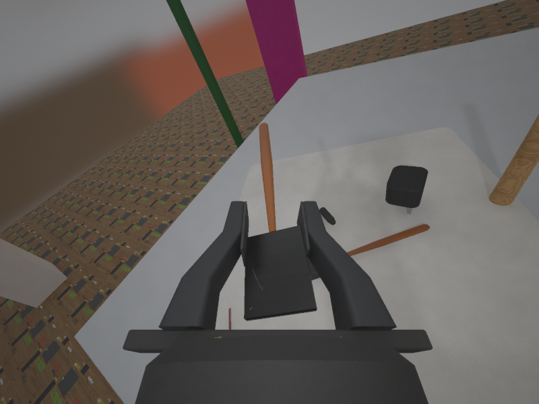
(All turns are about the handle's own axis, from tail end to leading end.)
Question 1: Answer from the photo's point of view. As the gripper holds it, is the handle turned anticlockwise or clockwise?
Anticlockwise

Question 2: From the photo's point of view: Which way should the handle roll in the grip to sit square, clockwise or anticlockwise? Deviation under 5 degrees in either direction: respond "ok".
Clockwise

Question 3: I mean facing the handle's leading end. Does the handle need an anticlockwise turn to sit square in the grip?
Yes

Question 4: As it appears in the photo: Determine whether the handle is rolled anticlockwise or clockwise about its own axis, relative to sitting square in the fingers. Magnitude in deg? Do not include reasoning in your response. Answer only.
Anticlockwise, 19 degrees
